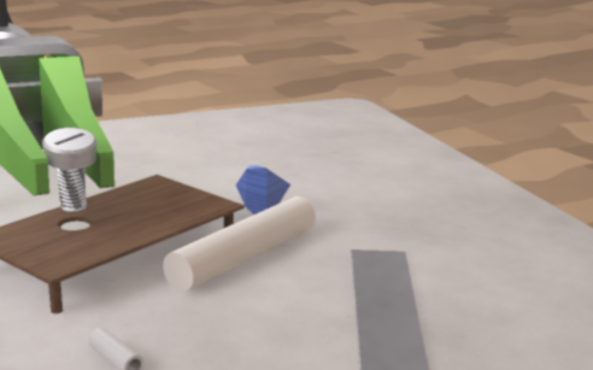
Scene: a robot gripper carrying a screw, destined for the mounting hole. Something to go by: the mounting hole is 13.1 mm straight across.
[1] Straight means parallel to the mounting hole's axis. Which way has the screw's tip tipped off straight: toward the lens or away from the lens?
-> Away from the lens, by 9°.
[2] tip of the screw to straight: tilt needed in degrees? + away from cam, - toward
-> -9°
